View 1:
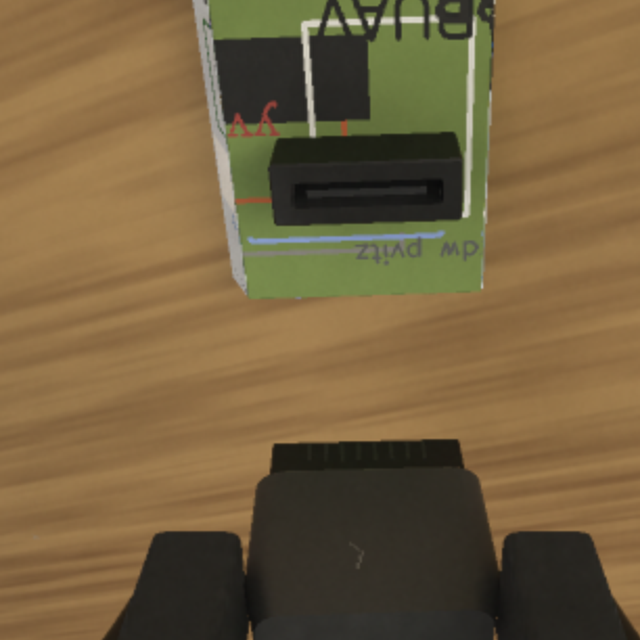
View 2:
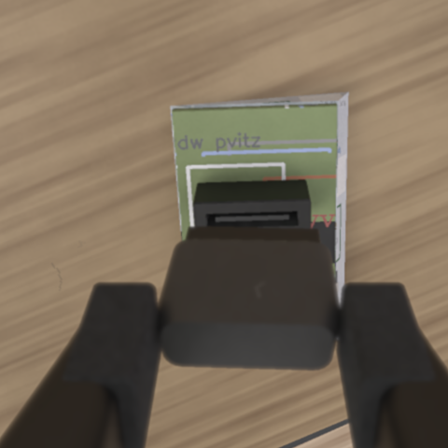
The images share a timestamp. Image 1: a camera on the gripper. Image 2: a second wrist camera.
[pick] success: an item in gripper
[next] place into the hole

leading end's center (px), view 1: (366, 452)
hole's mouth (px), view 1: (366, 194)
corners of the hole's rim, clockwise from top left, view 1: (289, 183), (443, 178), (443, 204), (291, 209)
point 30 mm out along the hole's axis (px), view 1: (366, 288)
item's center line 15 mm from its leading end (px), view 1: (370, 537)
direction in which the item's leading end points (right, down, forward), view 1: [-0.04, -0.50, 0.87]
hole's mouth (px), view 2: (252, 219)
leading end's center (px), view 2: (253, 236)
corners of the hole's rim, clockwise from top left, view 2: (205, 213), (298, 210), (298, 225), (206, 228)
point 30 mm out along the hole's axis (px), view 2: (252, 288)
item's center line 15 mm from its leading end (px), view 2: (250, 285)
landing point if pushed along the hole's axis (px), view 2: (252, 153)
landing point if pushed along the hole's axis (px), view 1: (366, 294)
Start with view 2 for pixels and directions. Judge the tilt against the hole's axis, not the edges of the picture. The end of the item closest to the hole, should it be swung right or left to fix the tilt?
It should be swung left.
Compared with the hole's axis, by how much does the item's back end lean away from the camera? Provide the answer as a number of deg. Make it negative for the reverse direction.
1
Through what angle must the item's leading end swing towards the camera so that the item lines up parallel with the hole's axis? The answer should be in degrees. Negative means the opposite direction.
-1
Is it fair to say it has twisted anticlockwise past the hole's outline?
No
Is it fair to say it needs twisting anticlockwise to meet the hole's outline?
Yes
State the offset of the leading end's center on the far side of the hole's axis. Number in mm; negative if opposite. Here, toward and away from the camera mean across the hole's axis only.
-19.5
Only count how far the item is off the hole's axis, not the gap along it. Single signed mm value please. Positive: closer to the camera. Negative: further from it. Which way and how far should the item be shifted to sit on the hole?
-19.5
